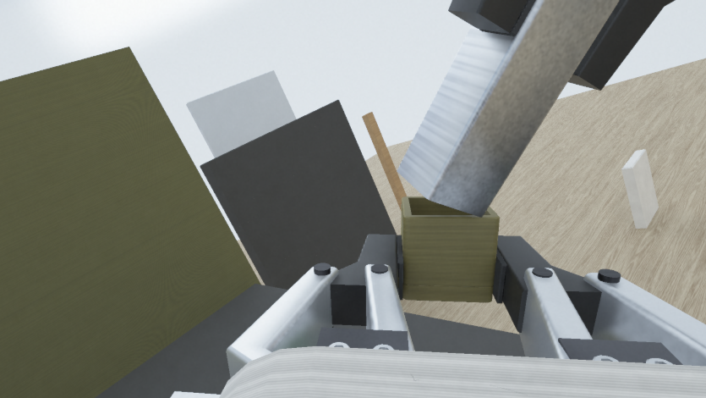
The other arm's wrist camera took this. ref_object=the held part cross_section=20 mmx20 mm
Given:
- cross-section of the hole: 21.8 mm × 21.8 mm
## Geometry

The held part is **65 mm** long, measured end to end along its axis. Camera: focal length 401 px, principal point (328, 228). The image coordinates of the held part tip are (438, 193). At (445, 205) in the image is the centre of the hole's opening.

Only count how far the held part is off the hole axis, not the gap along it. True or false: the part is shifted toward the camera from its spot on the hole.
True

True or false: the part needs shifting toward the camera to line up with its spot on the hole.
False

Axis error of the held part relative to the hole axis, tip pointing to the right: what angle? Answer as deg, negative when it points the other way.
-26

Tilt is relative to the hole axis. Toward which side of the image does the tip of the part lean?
Left

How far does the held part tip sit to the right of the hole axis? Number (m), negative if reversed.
-0.0023

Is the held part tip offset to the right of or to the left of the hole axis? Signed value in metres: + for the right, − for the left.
-0.0023

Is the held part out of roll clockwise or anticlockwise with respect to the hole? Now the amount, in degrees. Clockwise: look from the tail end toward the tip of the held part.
anticlockwise, 26°

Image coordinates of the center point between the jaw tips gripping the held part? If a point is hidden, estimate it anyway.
(527, 52)

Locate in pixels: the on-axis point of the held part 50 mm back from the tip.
(543, 7)

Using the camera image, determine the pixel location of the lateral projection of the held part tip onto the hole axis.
(446, 185)
